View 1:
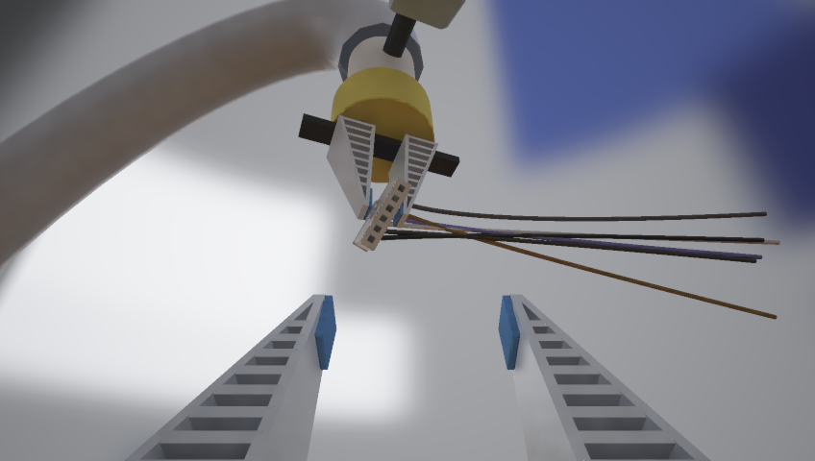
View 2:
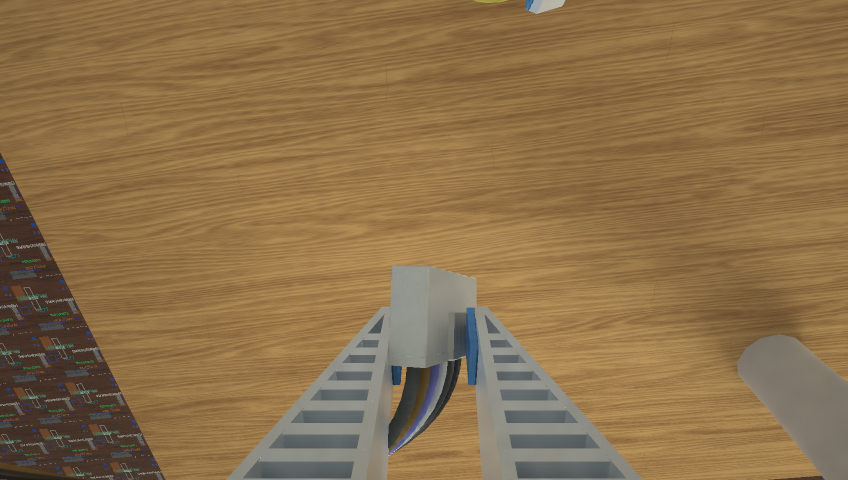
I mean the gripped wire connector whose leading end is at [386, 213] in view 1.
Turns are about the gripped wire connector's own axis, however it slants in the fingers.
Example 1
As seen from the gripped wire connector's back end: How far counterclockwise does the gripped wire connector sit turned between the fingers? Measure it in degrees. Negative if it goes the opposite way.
19.8
